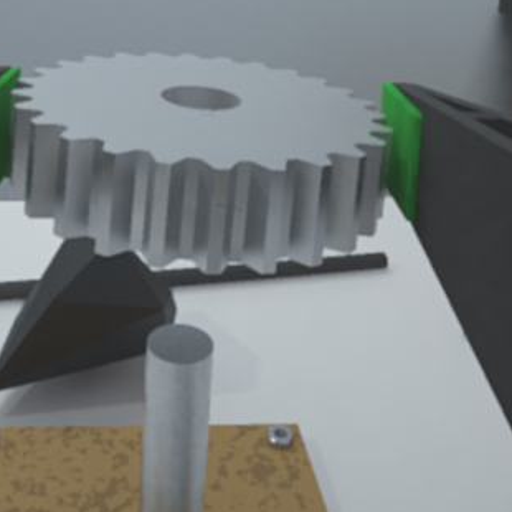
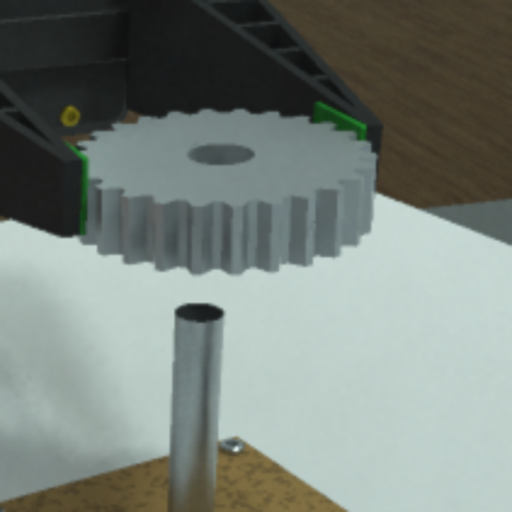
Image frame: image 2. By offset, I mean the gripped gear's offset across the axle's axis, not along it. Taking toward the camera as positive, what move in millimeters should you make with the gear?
-6.8 mm
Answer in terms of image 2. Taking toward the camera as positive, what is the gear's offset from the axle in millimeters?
6.8 mm
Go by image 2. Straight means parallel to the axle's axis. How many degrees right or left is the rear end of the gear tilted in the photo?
2° left.
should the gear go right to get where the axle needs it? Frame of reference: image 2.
no
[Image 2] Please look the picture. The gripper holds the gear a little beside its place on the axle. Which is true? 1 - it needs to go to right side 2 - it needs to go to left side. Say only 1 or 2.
2
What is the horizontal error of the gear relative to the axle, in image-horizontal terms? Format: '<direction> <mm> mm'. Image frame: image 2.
right 3.0 mm
